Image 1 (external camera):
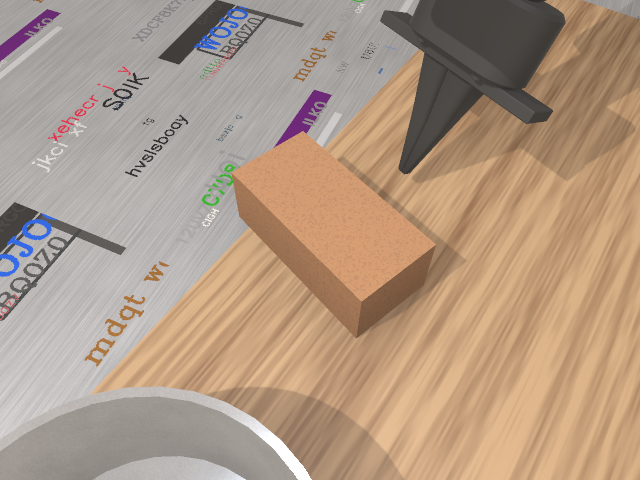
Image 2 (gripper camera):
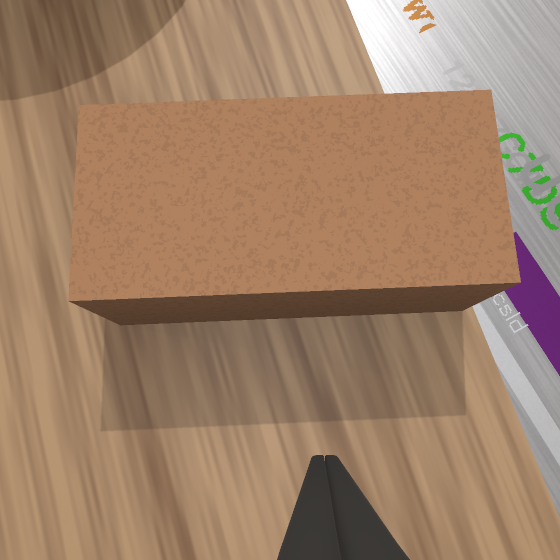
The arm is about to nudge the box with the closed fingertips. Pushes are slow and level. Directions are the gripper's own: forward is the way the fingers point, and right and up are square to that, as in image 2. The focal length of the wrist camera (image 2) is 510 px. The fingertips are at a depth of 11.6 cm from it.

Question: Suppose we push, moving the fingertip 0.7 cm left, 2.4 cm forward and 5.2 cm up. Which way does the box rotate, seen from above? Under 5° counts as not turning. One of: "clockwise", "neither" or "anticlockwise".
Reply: neither

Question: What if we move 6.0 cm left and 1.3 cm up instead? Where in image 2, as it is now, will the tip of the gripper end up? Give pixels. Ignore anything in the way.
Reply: (53, 410)

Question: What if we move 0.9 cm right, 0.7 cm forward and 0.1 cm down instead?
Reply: (357, 448)

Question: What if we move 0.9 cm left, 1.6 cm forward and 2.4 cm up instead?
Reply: (285, 337)
